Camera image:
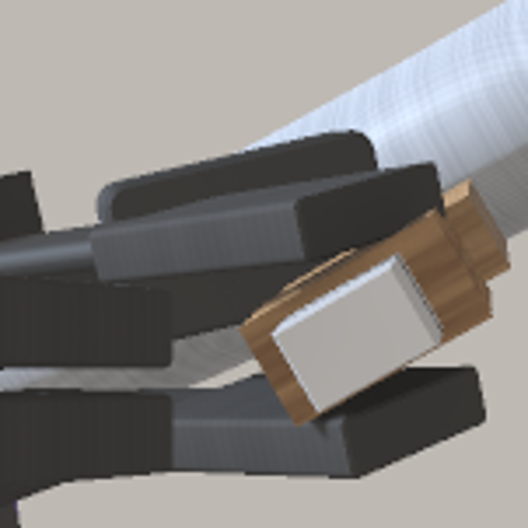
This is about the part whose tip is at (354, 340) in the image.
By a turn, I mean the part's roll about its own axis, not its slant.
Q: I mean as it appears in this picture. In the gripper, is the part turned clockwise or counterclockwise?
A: Counterclockwise
